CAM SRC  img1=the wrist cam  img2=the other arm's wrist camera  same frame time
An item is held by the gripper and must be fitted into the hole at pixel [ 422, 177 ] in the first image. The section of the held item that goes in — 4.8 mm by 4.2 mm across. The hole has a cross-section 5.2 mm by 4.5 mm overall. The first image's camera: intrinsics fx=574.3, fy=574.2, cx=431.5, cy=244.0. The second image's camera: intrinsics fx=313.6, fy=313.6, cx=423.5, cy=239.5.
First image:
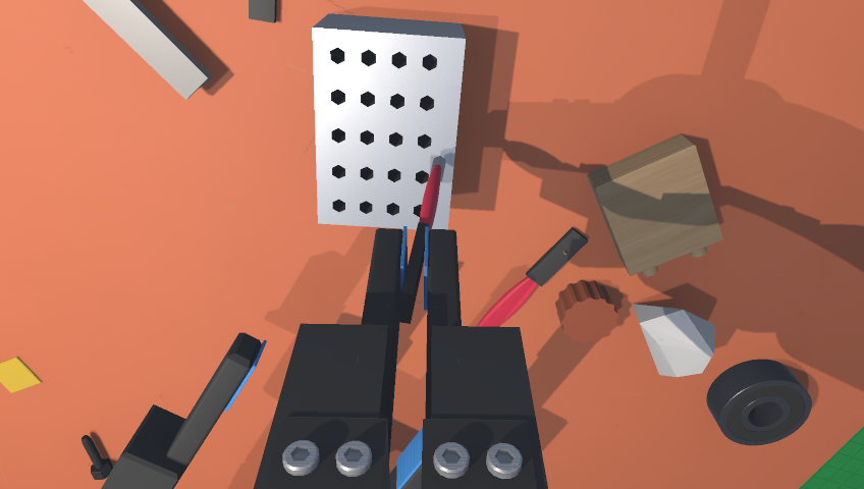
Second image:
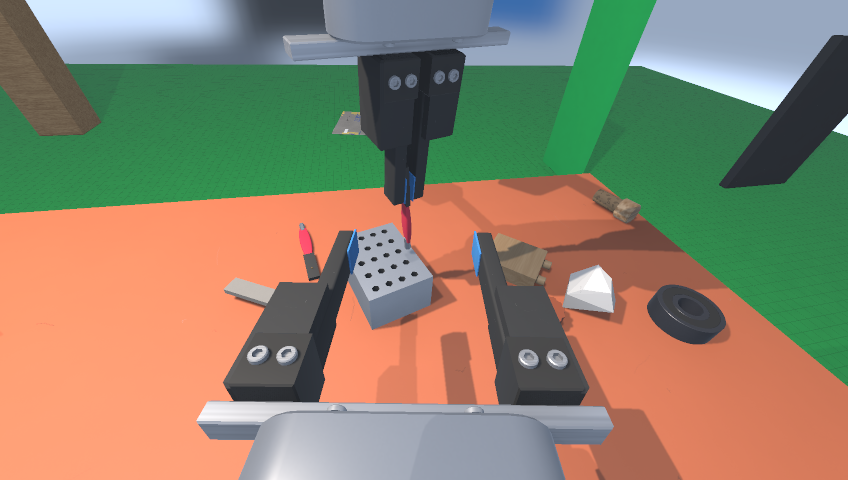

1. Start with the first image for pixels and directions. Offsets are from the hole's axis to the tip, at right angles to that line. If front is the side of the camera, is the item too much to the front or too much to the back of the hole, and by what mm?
Too much to the front, 8.1 mm.
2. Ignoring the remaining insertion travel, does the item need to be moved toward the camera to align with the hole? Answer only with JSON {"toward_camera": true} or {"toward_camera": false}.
{"toward_camera": false}
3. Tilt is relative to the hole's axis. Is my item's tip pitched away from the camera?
No.
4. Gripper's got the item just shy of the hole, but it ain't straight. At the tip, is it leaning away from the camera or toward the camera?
Toward
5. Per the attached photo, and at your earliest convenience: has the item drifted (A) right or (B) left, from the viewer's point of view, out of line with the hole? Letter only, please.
A
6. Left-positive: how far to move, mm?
6.2 mm
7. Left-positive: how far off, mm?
-6.2 mm
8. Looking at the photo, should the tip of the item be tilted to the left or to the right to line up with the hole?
To the left.
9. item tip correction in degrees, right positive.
-7
